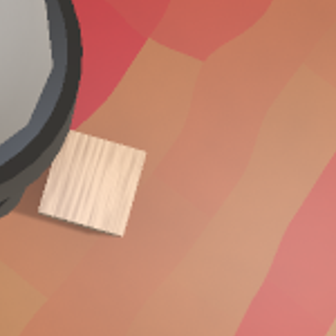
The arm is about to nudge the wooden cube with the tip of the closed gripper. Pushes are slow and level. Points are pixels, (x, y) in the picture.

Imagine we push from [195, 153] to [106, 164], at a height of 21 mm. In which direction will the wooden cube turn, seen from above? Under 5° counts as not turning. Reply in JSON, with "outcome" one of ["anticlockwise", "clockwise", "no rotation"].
{"outcome": "anticlockwise"}
